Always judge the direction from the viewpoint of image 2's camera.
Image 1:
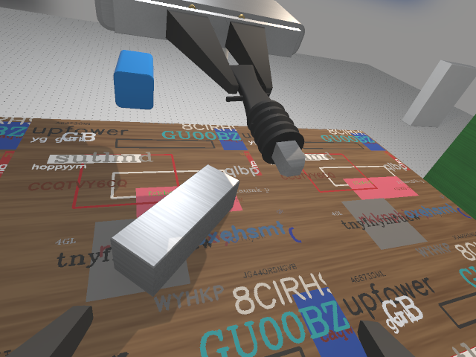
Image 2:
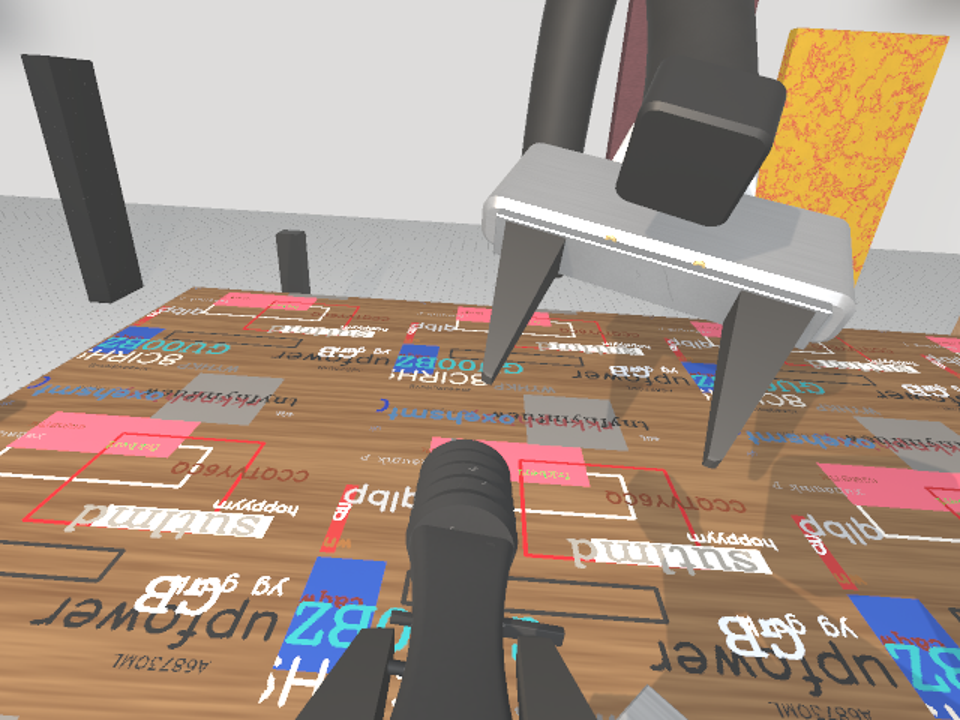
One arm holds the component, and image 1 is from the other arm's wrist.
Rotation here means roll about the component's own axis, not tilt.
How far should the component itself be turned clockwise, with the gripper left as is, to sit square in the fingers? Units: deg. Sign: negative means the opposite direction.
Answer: -8
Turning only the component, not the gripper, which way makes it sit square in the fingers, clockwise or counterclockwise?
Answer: Counterclockwise
